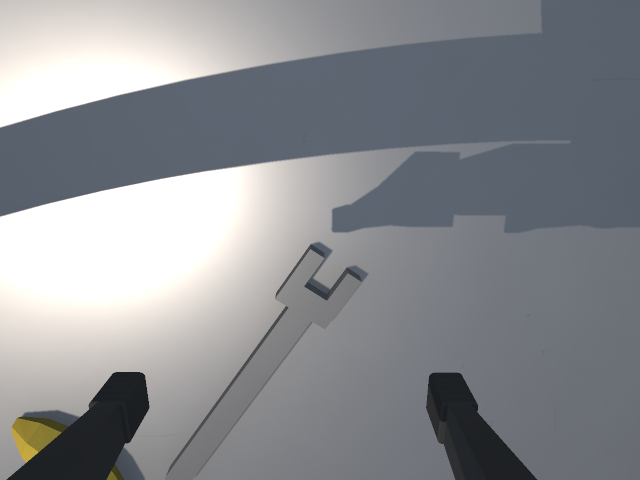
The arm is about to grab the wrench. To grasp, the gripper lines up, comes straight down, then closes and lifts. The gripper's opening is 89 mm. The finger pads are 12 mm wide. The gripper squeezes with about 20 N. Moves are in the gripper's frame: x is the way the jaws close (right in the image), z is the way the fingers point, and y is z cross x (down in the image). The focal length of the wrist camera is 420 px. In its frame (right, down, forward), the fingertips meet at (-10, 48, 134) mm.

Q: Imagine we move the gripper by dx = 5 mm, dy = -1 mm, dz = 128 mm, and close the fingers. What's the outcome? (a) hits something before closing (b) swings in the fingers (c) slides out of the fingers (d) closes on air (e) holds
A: b

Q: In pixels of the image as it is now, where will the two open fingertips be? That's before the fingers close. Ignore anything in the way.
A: (238, 254) and (384, 254)
